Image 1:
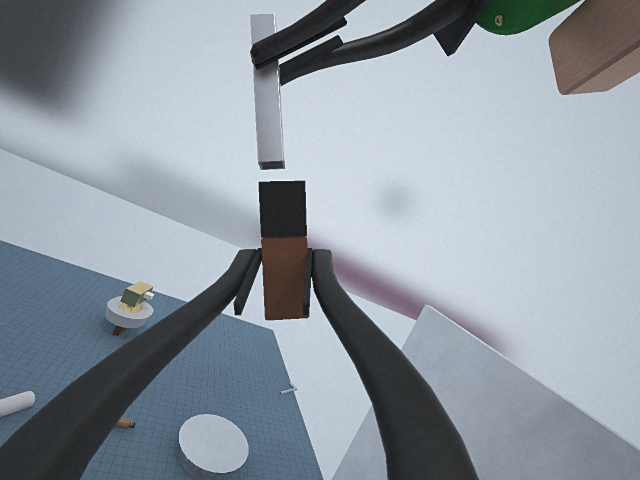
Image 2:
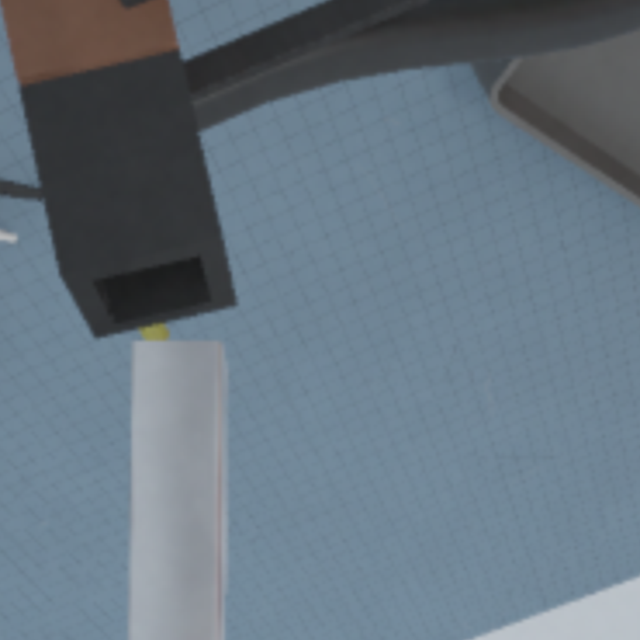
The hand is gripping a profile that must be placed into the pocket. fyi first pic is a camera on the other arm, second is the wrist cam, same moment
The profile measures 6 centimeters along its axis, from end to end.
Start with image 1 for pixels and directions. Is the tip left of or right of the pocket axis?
Left
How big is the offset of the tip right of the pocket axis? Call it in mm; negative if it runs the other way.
-3.7
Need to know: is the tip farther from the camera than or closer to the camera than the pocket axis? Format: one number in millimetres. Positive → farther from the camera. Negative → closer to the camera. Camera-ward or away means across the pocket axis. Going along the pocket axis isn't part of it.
-1.0
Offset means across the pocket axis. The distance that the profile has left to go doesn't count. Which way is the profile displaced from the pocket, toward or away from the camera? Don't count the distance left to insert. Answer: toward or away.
toward
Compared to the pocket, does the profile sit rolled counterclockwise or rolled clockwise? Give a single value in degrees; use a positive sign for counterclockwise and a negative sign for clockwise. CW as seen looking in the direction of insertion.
-1.7
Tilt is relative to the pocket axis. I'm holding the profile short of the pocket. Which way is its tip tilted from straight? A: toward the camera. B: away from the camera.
A
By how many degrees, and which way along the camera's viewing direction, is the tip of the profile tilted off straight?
13.3° toward the camera
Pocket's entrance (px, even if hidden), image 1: [282, 182]
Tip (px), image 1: [272, 165]
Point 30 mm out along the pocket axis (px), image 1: [279, 103]
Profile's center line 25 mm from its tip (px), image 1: [268, 104]
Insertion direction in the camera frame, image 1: [0.03, 0.99, 0.13]
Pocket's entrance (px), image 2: [154, 291]
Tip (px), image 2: [181, 356]
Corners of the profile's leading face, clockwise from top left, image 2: [131, 340], [222, 341], [228, 371], [143, 370]
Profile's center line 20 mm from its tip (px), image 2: [179, 531]
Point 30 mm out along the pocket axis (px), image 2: [213, 551]
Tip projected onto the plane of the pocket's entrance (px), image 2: [169, 303]
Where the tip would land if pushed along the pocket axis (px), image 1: [272, 182]
